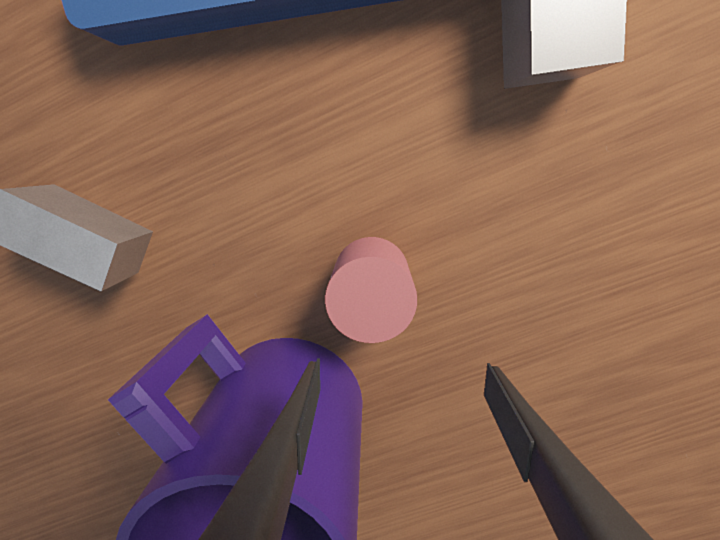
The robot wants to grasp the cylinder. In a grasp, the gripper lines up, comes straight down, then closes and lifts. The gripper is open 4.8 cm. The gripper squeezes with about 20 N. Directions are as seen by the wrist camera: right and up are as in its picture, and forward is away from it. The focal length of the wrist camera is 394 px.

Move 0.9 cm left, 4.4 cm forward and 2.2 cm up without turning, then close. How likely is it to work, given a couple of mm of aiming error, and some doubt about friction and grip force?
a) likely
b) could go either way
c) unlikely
a

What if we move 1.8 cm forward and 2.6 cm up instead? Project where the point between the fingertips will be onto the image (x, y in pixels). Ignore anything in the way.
(396, 286)

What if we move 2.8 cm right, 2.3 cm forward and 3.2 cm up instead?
(475, 268)

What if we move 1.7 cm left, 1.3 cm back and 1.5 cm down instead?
(341, 448)

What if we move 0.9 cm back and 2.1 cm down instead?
(405, 462)

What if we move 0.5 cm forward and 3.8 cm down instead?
(398, 496)

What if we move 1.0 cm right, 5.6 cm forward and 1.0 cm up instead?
(411, 319)

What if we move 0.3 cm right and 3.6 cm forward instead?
(399, 351)
